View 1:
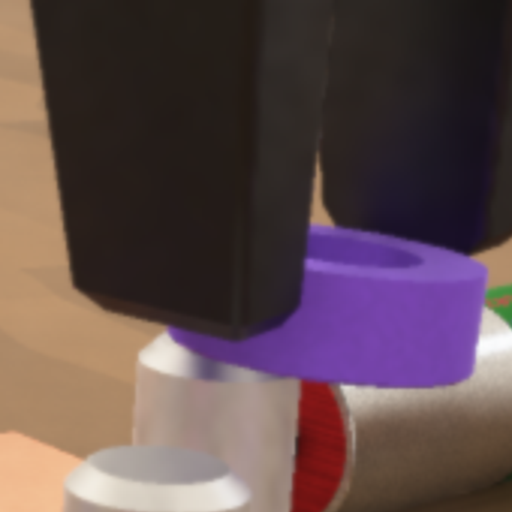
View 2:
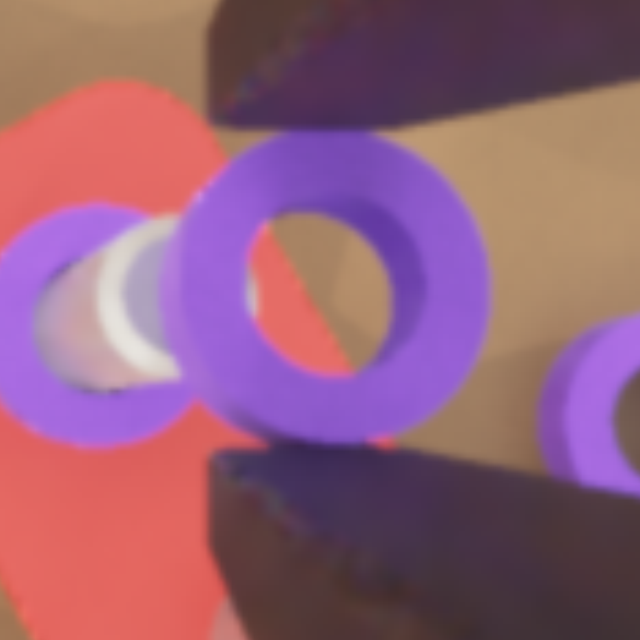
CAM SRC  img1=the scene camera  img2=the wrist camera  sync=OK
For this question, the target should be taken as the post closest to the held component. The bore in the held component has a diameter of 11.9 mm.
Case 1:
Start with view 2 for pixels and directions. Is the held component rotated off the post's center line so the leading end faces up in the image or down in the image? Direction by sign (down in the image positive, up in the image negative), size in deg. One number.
5

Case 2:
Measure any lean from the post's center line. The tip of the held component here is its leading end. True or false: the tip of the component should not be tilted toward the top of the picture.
False

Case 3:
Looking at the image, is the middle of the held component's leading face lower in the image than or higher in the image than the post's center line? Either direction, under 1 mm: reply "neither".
neither
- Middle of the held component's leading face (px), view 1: (319, 354)
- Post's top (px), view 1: (221, 342)
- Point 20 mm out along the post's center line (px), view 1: (243, 46)
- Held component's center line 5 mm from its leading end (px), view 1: (330, 279)
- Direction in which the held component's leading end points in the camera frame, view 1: [-0.14, 0.97, 0.22]
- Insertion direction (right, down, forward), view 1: [-0.08, 0.96, 0.28]
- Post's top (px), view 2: (182, 295)
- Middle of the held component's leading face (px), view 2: (306, 299)
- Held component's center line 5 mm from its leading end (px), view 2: (327, 287)
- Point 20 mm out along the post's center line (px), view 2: (253, 269)
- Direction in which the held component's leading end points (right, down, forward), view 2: [-0.14, 0.16, 0.98]
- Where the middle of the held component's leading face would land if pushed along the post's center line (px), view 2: (302, 300)
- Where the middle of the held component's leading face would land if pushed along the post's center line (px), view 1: (318, 368)
